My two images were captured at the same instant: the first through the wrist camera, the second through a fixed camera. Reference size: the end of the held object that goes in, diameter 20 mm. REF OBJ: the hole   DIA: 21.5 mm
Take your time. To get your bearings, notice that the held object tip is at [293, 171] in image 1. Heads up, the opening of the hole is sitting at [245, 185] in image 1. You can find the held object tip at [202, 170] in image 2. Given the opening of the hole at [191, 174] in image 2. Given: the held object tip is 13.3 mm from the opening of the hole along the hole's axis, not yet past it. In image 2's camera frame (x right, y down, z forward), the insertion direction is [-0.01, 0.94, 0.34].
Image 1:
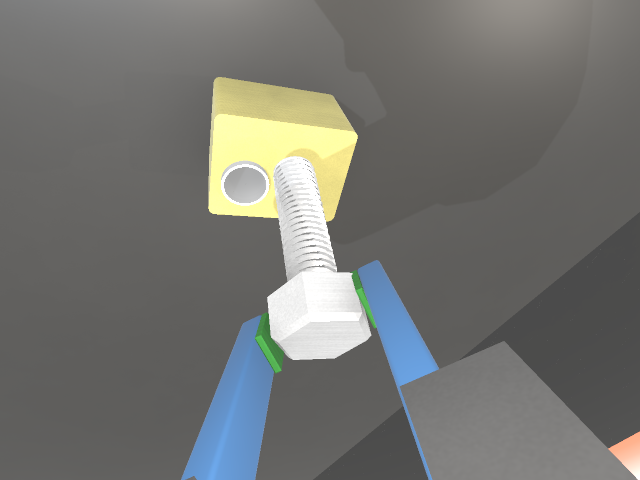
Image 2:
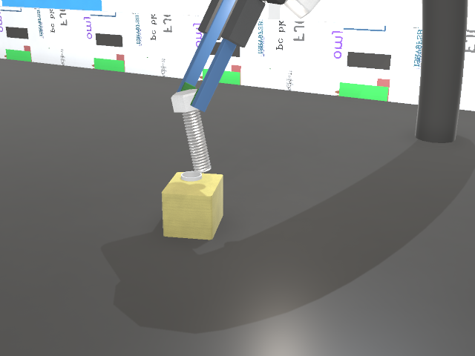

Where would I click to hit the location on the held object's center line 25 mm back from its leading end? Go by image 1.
[300, 209]
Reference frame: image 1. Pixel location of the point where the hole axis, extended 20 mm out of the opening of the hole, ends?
[248, 208]
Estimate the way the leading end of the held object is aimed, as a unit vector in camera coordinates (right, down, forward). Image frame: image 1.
[-0.15, -0.77, 0.62]
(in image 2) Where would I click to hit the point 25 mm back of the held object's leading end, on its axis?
[198, 148]
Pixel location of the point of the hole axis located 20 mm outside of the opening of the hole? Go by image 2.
[191, 158]
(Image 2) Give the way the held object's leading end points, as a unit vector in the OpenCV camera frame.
[0.17, 0.93, 0.31]
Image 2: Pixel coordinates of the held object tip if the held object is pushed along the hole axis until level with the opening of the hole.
[203, 181]
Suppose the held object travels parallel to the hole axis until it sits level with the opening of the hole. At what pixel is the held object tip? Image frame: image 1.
[289, 158]
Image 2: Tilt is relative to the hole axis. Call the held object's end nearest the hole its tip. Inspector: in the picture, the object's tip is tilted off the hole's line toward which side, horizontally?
Right
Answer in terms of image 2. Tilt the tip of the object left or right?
Left
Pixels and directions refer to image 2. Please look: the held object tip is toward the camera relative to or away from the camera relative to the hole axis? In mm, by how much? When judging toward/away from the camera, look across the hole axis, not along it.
Toward, 23.2 mm
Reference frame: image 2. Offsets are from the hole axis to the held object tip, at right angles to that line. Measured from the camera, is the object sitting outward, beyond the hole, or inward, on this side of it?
Inward
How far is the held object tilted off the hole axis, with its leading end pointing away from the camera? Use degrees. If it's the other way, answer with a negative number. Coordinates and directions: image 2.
-2
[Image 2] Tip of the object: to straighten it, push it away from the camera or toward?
Away
